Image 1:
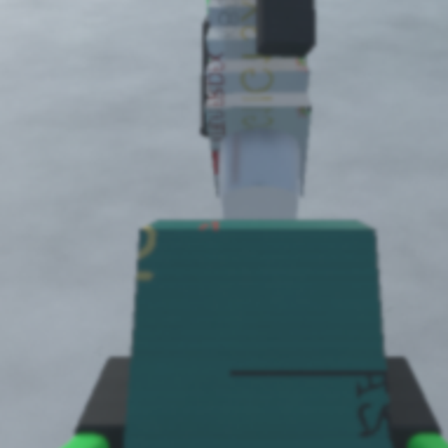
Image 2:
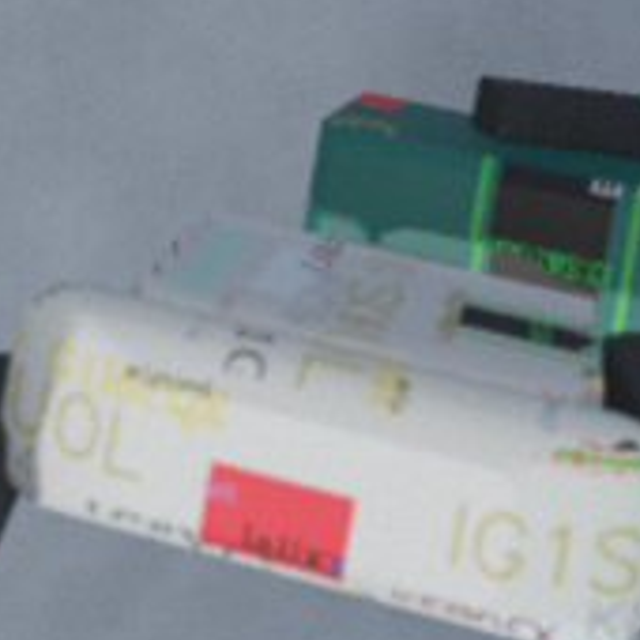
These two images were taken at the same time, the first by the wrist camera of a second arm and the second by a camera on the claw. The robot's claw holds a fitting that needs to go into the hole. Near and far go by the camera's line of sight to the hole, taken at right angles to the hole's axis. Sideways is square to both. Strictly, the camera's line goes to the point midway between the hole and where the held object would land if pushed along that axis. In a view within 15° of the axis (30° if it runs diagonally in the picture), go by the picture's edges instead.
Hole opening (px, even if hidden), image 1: (242, 278)
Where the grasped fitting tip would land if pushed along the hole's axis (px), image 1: (260, 289)
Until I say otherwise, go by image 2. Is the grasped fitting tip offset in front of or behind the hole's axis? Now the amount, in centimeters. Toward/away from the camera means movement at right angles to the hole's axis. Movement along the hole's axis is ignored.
In front, 0.1 cm
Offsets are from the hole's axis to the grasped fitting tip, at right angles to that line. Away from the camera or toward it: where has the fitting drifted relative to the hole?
Toward it
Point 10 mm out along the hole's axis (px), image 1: (242, 221)
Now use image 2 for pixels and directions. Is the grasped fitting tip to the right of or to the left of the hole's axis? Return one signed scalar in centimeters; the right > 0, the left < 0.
-0.7
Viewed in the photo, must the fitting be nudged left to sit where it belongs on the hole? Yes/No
No
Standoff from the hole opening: 1.4 cm
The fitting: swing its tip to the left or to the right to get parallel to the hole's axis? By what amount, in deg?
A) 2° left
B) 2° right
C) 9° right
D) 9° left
B
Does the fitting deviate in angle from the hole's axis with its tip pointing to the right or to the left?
Left
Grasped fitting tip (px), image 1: (260, 210)
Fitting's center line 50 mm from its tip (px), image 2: (315, 477)
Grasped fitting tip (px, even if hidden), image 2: (394, 307)
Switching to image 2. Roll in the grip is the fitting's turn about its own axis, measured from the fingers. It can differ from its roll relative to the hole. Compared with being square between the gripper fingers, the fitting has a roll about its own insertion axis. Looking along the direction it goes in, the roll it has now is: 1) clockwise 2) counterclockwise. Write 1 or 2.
1
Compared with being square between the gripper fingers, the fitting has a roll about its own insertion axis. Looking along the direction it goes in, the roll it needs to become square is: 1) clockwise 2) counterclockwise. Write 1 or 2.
2
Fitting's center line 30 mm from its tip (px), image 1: (257, 64)
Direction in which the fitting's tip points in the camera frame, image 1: [0.01, 0.87, -0.50]
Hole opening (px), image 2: (456, 312)
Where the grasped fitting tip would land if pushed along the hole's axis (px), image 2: (414, 277)
